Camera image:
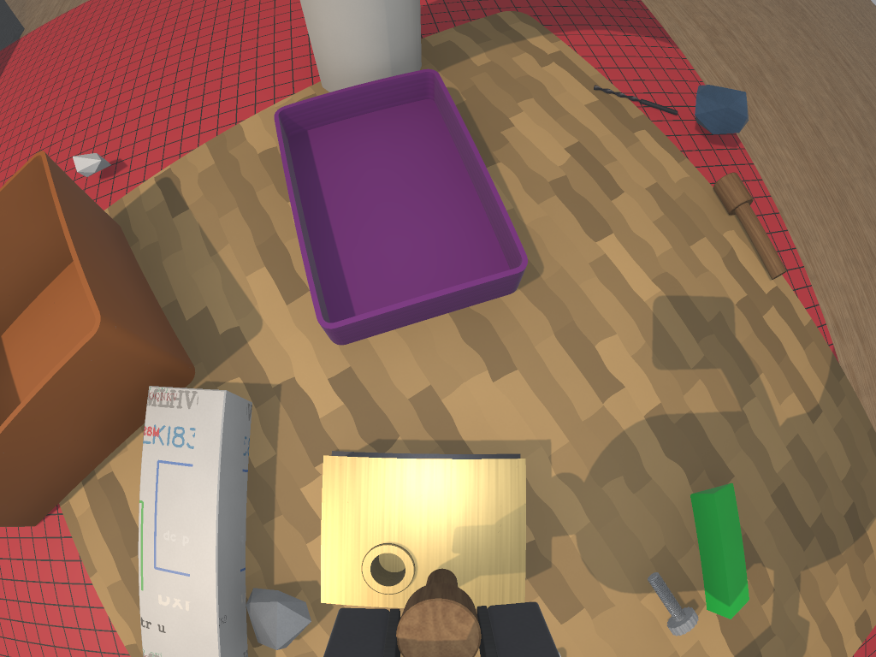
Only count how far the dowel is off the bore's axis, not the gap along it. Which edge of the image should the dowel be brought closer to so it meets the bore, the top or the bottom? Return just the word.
top

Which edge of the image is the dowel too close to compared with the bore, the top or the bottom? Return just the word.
bottom

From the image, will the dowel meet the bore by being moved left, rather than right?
Yes

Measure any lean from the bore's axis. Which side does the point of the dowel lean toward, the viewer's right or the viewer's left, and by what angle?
The viewer's right, 1.6°

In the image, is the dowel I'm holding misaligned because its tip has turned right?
Yes

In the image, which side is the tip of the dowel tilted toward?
Right
